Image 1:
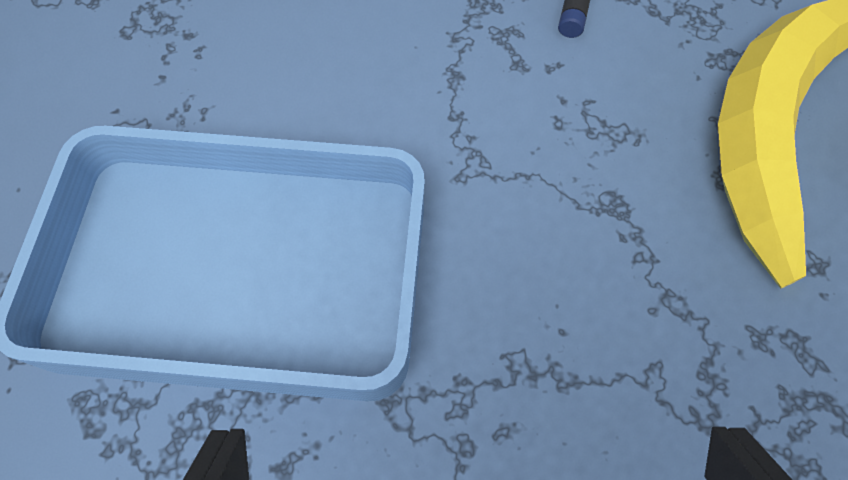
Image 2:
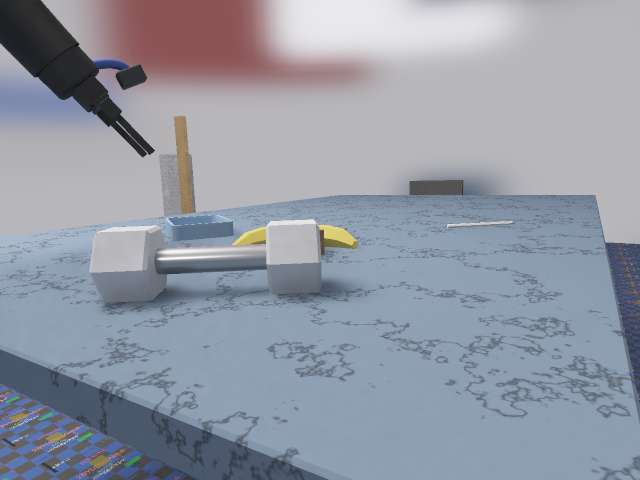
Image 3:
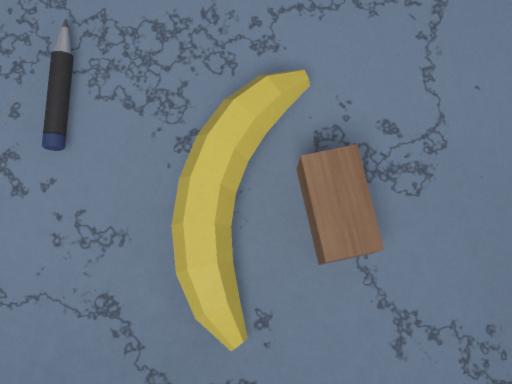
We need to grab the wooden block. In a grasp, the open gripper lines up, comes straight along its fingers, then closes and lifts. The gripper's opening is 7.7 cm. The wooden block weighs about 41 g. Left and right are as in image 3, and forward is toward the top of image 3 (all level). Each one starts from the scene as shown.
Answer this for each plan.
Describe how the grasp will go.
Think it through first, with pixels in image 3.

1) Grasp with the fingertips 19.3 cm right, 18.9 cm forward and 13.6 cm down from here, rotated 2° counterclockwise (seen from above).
Open fingertips: [282, 239] and [402, 203]
Their height above the table: 0.9 cm
Way in: clear.
The fingers overlap it by 3.4 cm from their tips.
Width at the pads: 3.3 cm
Once gripped, the pads press on it head-on.
Weight: about 41 g
Center of mass: [337, 206]
The pads can hold that.
Answer: It's held firmly, and lifts cleanly.

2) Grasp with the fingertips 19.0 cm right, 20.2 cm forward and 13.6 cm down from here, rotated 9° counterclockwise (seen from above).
Open fingertips: [279, 224] and [393, 175]
Their height above the table: 0.9 cm
Way in: clear.
The fingers overlap it by 3.6 cm from their tips.
Width at the pads: 3.6 cm
Once gripped, the pads press on it head-on.
Weight: about 41 g
Center of mass: [337, 206]
The pads can hold that.
Answer: It's held firmly, and lifts cleanly.
